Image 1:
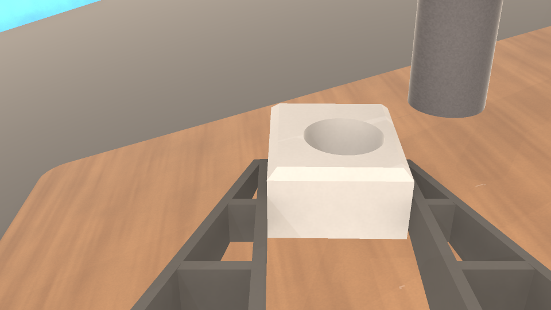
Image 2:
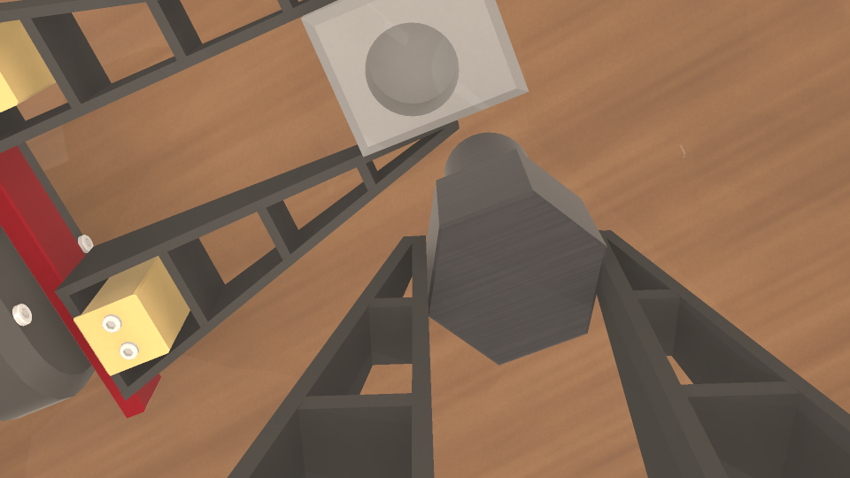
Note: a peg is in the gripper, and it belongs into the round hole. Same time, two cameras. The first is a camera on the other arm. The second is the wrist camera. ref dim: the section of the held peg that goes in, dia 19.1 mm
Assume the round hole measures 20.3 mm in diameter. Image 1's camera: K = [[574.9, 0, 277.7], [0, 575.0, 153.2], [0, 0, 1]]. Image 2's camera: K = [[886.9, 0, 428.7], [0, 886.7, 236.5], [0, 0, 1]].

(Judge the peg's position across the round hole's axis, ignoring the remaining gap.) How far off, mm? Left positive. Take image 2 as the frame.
-16 mm

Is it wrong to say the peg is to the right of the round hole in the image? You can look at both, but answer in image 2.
No

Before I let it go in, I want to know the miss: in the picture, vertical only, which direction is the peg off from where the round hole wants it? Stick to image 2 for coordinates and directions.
Down
